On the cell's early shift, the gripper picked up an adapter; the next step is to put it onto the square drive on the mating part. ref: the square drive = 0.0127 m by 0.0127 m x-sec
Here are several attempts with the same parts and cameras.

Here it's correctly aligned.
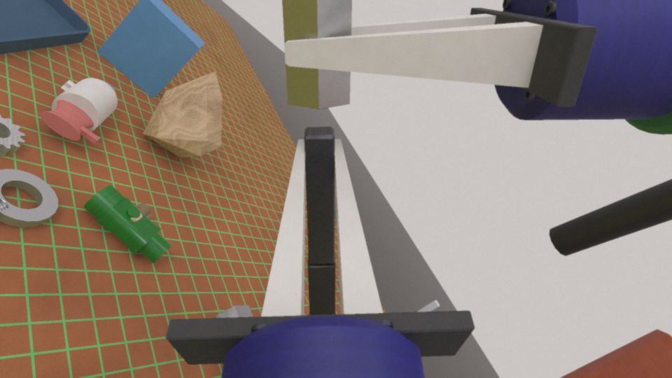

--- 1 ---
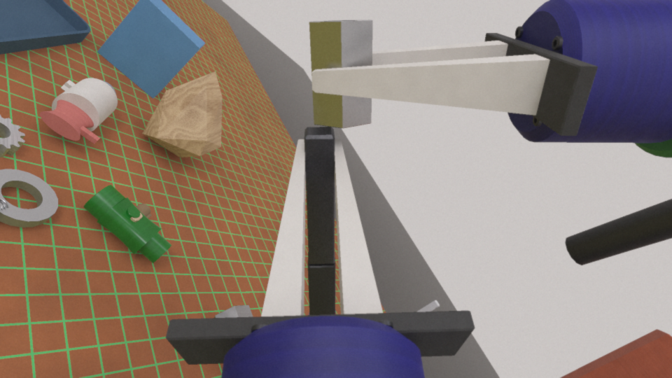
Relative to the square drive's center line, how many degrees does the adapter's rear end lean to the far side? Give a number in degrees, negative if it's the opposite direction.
4

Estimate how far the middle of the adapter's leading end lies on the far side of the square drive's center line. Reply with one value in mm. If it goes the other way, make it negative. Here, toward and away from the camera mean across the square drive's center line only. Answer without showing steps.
8

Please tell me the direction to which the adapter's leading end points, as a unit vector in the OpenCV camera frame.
[0.02, 0.91, 0.41]

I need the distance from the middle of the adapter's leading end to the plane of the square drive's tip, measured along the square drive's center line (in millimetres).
2 mm

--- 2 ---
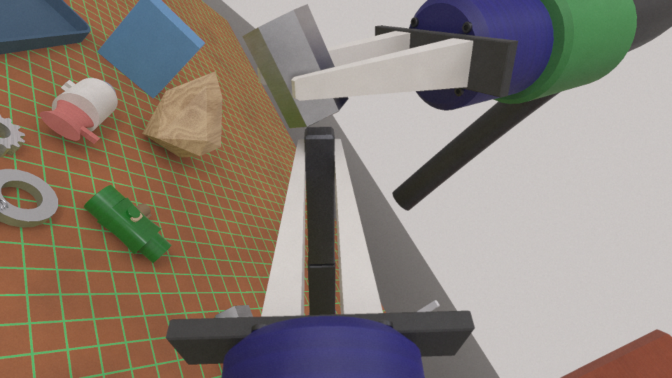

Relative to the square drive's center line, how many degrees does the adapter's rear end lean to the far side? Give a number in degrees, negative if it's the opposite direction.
4

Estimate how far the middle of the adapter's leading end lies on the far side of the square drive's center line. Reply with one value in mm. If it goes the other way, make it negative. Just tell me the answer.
4

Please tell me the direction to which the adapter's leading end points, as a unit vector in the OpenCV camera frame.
[0.41, 0.83, 0.39]

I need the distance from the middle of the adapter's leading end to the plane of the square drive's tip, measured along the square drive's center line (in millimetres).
6 mm

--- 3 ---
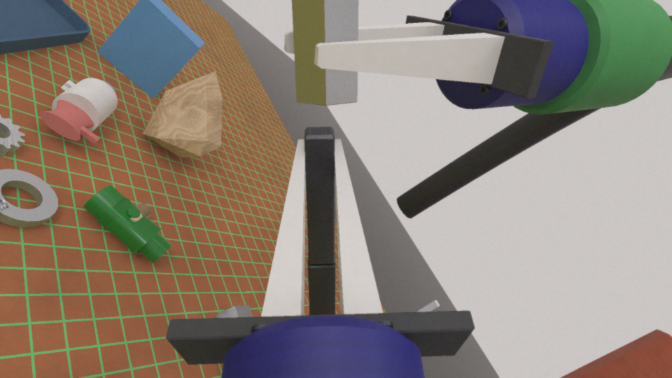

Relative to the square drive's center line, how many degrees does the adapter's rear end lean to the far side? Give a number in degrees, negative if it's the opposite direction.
5

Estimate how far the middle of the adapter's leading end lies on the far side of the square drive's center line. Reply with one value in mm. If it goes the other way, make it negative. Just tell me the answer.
3

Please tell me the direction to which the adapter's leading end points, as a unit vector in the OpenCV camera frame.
[0.01, 0.92, 0.39]

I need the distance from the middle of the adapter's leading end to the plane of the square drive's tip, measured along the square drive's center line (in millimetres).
13 mm
